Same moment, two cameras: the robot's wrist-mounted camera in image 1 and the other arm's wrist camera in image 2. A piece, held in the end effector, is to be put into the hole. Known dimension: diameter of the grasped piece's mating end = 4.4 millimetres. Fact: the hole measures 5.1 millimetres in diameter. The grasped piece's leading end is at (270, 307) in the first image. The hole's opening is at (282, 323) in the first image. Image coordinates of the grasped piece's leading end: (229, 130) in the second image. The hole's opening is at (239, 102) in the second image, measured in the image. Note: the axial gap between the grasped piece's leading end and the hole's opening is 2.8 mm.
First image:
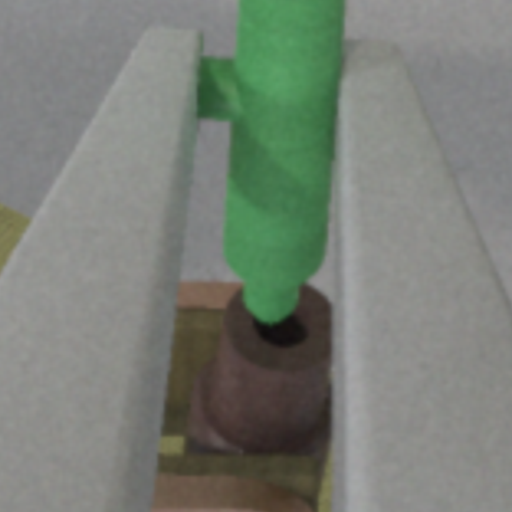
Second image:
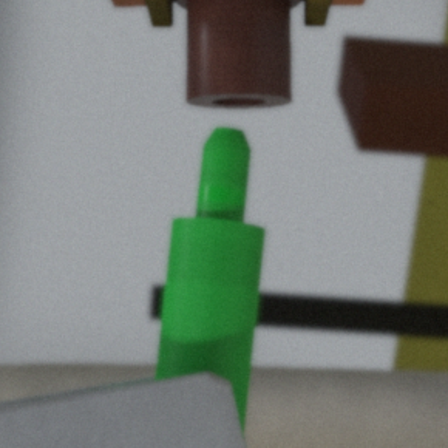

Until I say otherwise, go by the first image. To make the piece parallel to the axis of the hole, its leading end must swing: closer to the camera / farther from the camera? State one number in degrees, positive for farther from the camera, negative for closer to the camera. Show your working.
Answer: If it were straight, the piece would be seen about 41° from end-on
It's seen about 34° from end-on
Its back end leans 41 - 34 = 7° closer to the camera, so its leading end points farther from the camera
Answer: -7
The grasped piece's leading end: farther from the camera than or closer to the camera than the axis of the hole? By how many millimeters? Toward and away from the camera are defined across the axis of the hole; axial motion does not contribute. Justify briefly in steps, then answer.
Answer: The first image: leading end at (270, 307), hole at (282, 323)
The second image: leading end at (229, 130), hole at (239, 102)
Let g be the gap along the axis, d the offset away from the first image's camera, and s the offset to the right in the first image
s ≈ -1.2 mm
In the first image it looks 1.0 mm out along the axis: 0.65 g + 0.76 d = 1.0
In the second image it looks 2.5 mm out along the axis: 0.99 g + 0.02 d + 0.14 s = 2.5
Solving: g = 2.7 mm, d = -1.0 mm
Answer: 1.0 mm closer
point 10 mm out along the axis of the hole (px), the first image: (299, 241)
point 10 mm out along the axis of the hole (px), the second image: (239, 210)
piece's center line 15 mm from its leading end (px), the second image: (211, 298)
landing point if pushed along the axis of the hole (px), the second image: (229, 100)
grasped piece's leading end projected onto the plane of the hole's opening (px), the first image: (265, 330)
